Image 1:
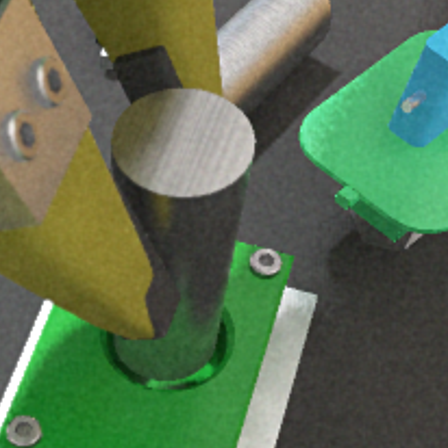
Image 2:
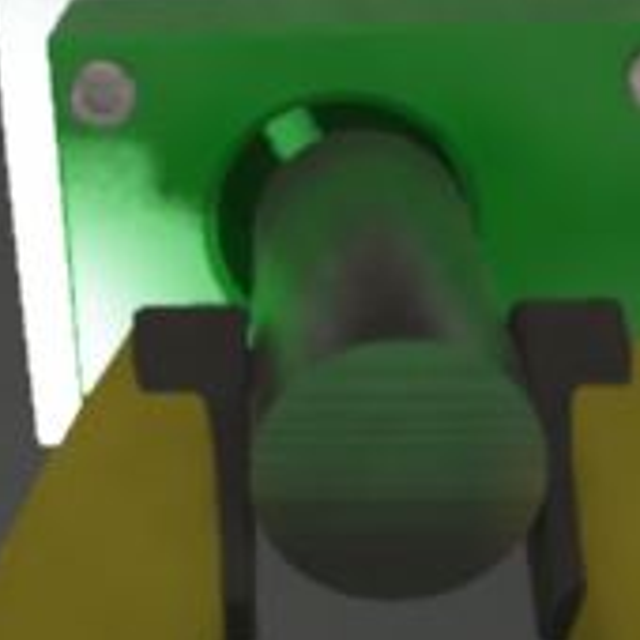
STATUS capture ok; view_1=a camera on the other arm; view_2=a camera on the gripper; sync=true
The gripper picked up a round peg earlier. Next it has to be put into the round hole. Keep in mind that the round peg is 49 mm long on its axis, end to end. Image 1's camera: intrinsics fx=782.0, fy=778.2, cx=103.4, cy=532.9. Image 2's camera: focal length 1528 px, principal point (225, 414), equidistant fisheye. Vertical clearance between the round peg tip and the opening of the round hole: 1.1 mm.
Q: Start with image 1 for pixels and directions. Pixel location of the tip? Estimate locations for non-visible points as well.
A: (164, 337)

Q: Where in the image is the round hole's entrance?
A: (167, 333)

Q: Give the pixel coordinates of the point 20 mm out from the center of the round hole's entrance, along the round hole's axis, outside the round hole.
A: (175, 269)

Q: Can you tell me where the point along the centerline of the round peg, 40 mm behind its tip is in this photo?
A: (178, 188)

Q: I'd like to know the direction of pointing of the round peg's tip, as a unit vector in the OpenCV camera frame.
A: [0.02, 0.35, 0.94]

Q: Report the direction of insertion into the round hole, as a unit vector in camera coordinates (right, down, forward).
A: [0.01, 0.35, 0.94]

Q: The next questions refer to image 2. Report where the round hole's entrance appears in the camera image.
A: (342, 227)

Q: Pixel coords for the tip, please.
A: (360, 231)

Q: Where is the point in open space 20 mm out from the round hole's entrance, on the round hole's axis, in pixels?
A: (352, 303)

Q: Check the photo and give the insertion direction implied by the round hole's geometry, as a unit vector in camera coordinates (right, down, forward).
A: [0.03, -0.44, 0.90]

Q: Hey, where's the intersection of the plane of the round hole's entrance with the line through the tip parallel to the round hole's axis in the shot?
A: (360, 227)

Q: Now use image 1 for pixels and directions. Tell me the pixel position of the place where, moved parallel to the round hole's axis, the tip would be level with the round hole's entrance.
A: (164, 340)

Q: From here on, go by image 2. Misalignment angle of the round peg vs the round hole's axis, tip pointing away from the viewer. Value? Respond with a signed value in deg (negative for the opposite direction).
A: -1

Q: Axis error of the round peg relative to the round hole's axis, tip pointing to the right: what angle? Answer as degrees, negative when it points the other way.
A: 0

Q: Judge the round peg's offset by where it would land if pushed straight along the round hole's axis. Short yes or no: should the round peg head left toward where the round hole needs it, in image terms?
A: Yes

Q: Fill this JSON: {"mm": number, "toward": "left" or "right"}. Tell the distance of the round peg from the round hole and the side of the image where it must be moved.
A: {"mm": 1.7, "toward": "left"}
